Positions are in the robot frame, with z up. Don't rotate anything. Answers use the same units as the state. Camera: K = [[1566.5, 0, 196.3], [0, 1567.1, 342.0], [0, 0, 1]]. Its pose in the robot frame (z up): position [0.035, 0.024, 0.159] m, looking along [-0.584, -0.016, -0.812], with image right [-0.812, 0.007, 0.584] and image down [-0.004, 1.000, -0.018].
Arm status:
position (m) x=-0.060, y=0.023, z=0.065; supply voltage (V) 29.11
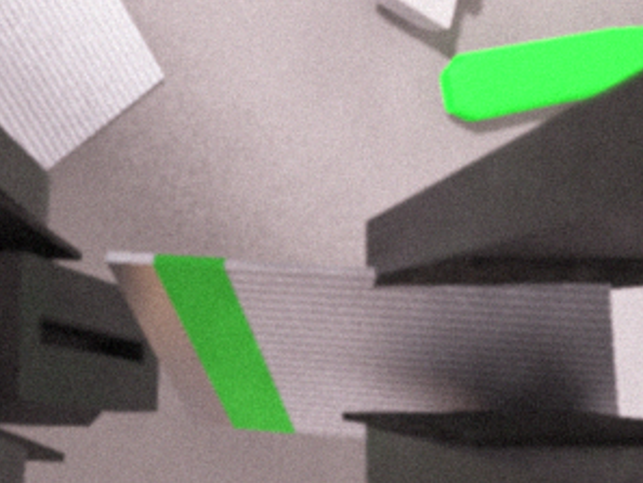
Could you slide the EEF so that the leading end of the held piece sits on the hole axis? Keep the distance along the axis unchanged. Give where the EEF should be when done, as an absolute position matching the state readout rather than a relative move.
x=-0.057, y=0.023, z=0.068
